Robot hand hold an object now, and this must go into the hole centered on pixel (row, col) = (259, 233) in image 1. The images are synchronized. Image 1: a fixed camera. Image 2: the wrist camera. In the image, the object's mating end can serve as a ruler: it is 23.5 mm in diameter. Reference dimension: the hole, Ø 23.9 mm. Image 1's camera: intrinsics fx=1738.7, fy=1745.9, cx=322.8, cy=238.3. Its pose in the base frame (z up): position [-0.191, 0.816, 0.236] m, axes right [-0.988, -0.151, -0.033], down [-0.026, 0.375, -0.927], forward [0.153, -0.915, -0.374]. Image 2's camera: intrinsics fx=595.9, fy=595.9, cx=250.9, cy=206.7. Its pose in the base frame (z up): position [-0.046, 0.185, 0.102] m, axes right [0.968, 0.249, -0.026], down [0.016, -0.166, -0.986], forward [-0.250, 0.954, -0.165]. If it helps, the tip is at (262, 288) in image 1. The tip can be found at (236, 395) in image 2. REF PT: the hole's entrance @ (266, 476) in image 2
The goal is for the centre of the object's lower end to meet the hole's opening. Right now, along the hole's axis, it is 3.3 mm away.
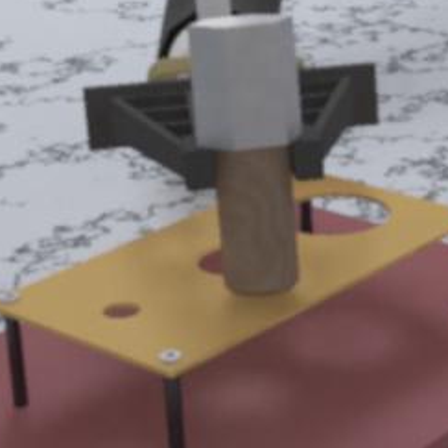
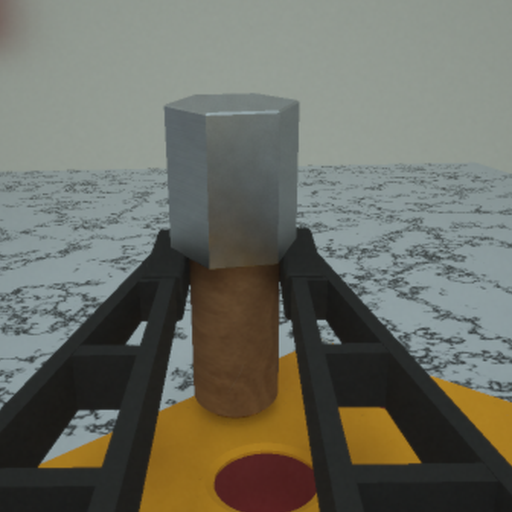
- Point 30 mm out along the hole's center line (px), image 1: (228, 171)
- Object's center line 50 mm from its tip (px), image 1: (249, 127)
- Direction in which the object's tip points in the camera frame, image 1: [0.07, 0.97, 0.22]
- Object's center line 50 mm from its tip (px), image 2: (234, 228)
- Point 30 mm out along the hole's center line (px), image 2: (263, 352)
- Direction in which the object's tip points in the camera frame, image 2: [0.00, 0.95, 0.32]
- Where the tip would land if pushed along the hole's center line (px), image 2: (236, 406)
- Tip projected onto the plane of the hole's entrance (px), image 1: (263, 297)
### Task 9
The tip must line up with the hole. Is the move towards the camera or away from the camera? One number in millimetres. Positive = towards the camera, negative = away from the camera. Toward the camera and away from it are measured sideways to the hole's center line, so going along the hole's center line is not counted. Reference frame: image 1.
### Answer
-32.5
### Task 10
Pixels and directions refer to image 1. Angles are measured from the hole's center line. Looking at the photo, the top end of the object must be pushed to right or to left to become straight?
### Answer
right
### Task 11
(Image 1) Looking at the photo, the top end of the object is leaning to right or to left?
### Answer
left
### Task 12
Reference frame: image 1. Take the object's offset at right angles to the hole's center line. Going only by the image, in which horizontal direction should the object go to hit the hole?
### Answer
Leftward
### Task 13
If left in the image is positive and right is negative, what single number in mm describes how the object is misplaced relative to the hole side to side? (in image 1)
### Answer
-8.7 mm
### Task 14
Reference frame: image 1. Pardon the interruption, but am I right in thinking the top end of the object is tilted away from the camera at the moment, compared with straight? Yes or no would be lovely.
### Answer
Yes
